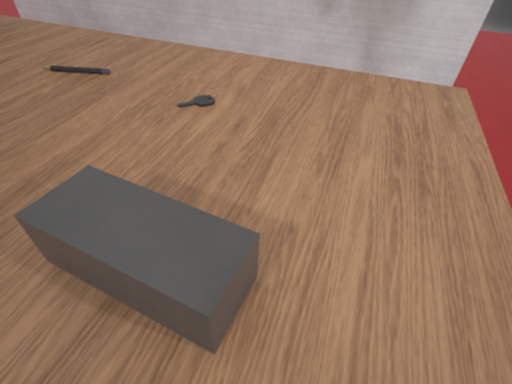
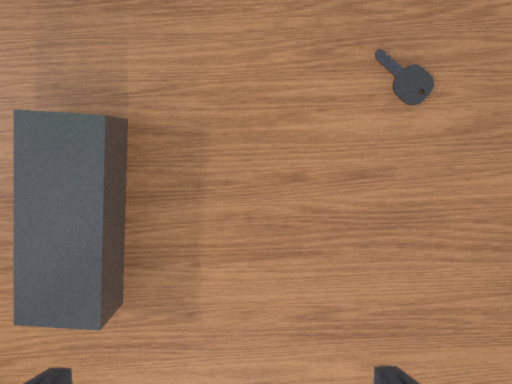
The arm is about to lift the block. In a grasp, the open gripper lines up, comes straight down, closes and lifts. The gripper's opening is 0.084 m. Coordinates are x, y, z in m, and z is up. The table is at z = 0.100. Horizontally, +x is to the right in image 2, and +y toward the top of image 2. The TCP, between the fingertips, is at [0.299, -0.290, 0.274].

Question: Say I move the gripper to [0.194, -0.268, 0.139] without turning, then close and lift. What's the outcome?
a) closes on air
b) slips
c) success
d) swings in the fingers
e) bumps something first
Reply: c
